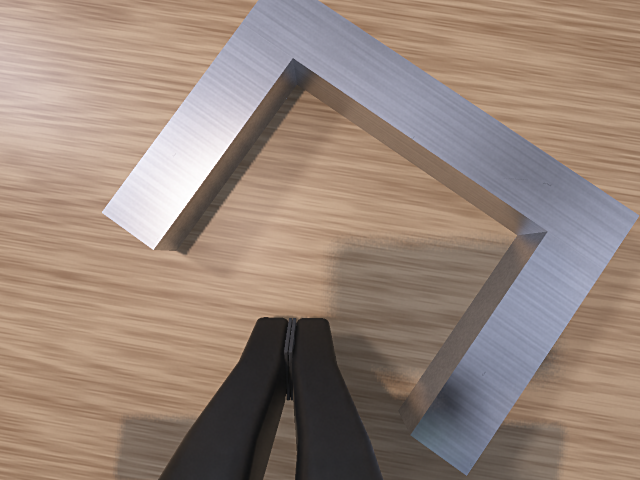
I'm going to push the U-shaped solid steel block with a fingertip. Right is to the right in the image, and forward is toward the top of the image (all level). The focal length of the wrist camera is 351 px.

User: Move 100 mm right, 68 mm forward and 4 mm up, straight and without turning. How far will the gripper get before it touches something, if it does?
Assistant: About 63 mm

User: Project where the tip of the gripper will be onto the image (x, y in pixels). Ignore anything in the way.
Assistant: (621, 118)
